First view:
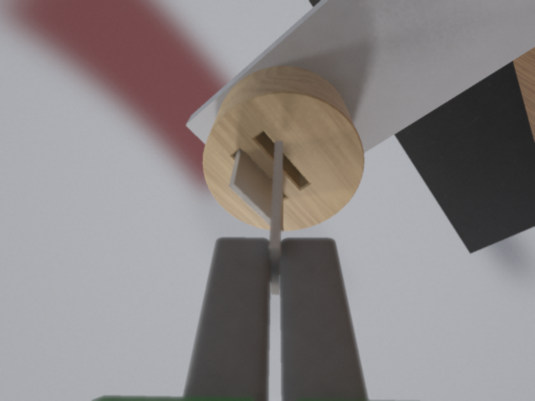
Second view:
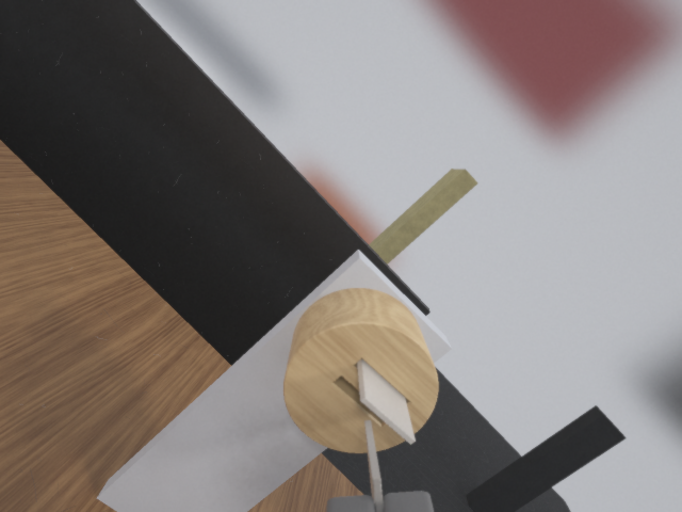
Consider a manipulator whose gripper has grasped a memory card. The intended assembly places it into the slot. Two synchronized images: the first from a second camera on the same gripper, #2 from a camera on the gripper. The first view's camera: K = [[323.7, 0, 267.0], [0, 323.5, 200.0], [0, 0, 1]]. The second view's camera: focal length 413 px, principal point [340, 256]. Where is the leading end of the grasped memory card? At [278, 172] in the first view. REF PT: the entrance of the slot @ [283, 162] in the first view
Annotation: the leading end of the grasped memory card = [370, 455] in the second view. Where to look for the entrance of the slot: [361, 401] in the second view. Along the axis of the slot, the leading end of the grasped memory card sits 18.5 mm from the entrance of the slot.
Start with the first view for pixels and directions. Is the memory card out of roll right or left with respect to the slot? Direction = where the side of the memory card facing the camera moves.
right
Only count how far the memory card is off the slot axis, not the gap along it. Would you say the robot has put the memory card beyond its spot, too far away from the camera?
No
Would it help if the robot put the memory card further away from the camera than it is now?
Yes
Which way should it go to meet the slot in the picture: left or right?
Right
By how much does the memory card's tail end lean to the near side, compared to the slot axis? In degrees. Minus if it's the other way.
-14.8
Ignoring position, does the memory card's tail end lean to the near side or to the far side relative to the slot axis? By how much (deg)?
far side, 14.8°
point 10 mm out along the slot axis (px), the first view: [283, 177]
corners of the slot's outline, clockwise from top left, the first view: [254, 138], [263, 131], [309, 183], [300, 189]
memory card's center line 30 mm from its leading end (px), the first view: [275, 266]
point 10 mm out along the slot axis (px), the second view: [363, 420]
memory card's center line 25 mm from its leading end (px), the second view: [378, 505]
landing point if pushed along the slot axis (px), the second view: [367, 416]
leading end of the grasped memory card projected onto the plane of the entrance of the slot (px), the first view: [279, 143]
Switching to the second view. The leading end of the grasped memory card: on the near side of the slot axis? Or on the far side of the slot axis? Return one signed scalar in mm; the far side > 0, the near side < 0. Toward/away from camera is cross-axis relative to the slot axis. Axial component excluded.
7
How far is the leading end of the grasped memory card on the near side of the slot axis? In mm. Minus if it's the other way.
-7
